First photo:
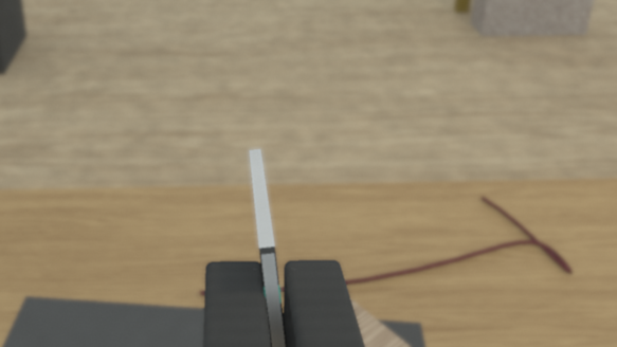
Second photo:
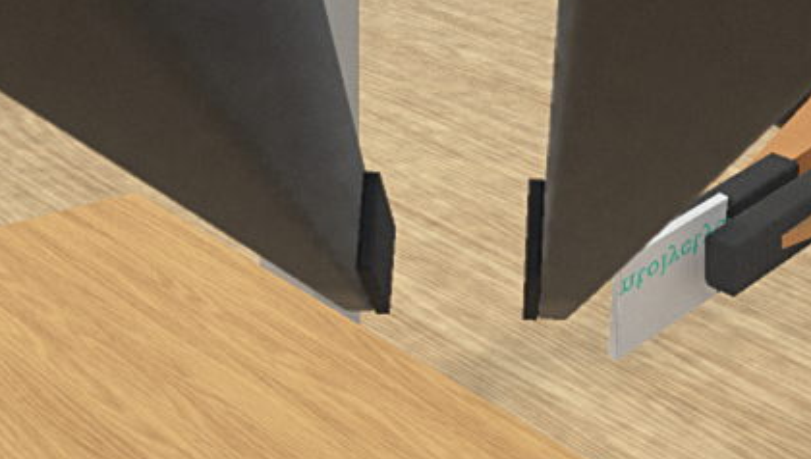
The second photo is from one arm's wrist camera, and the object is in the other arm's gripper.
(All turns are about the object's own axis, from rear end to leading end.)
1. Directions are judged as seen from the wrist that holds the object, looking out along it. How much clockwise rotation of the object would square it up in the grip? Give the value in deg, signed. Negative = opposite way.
+6
